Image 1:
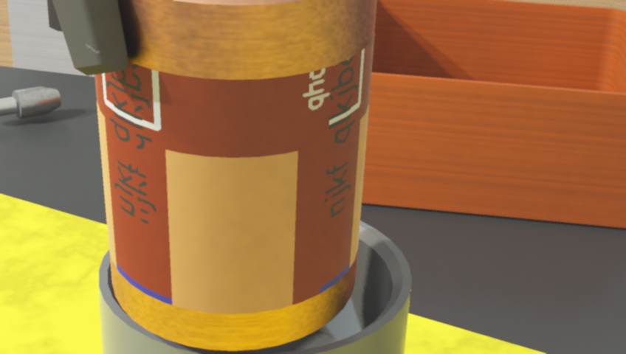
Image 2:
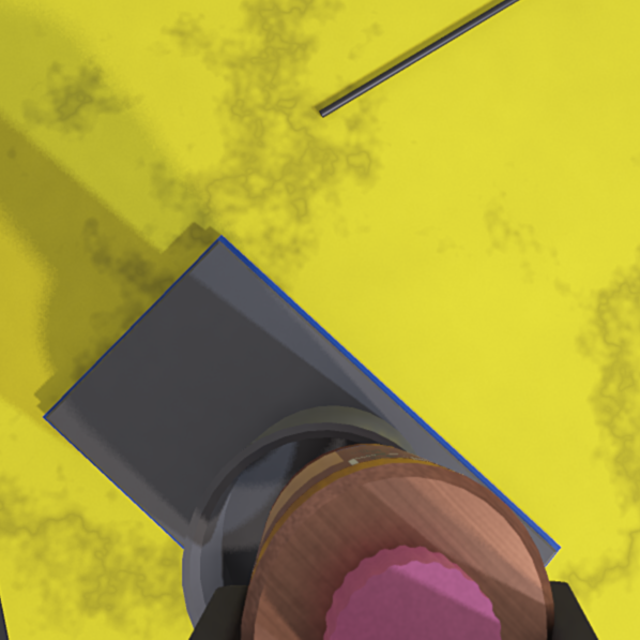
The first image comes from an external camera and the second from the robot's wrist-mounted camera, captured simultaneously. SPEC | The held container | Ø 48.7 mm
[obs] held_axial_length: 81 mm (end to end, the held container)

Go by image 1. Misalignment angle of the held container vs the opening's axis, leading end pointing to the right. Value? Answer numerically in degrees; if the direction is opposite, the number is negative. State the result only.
0.4

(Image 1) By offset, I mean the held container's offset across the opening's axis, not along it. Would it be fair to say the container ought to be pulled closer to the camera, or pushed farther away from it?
pushed

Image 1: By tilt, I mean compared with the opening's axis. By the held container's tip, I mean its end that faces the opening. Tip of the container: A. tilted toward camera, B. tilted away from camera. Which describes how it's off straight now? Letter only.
B

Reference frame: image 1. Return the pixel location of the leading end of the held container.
(235, 278)

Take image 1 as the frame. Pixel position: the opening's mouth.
(256, 267)

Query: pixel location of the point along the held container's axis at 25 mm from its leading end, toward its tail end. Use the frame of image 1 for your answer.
(234, 172)

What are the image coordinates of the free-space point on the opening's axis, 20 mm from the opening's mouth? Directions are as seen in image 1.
(258, 183)

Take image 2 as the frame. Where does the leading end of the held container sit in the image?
(364, 547)

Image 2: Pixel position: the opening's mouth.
(321, 561)

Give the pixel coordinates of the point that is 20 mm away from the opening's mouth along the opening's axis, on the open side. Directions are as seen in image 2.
(317, 586)

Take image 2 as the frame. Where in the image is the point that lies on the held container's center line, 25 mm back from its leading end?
(374, 569)

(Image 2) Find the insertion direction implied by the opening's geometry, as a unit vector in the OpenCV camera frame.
[-0.09, 0.14, 0.99]

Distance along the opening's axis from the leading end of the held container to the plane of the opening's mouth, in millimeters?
3 mm

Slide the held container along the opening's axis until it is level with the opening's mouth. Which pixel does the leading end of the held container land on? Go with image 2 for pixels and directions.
(364, 543)

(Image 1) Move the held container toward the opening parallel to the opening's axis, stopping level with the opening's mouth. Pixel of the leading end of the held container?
(234, 292)

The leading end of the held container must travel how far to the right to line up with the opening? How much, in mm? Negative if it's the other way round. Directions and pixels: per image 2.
-10

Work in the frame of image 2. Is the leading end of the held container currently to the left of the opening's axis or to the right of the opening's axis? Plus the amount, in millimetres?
10 mm right

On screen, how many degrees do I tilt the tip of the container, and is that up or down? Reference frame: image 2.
3.8°, up

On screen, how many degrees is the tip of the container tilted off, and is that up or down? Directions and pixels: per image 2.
3.8°, down
